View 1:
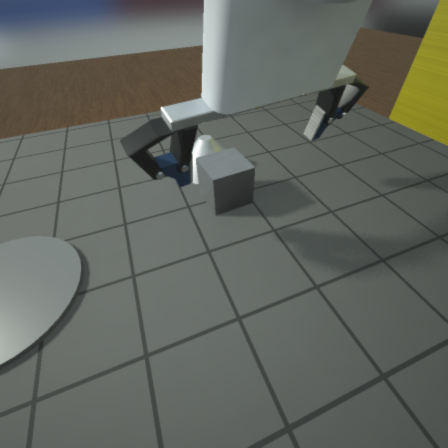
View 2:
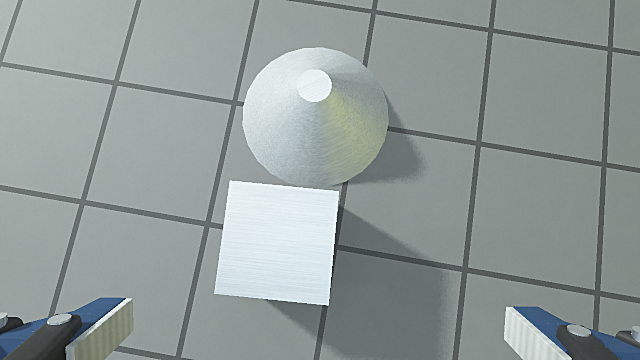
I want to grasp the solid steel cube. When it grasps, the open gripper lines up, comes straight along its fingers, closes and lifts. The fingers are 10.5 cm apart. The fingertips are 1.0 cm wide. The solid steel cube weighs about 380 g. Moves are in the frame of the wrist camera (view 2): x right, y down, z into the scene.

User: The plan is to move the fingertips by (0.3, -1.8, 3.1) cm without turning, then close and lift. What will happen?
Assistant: It's held firmly, and lifts cleanly.

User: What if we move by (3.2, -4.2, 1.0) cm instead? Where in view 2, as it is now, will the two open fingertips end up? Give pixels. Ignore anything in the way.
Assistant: (253, 167) and (592, 174)

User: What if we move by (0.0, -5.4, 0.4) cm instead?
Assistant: (140, 126) and (497, 133)
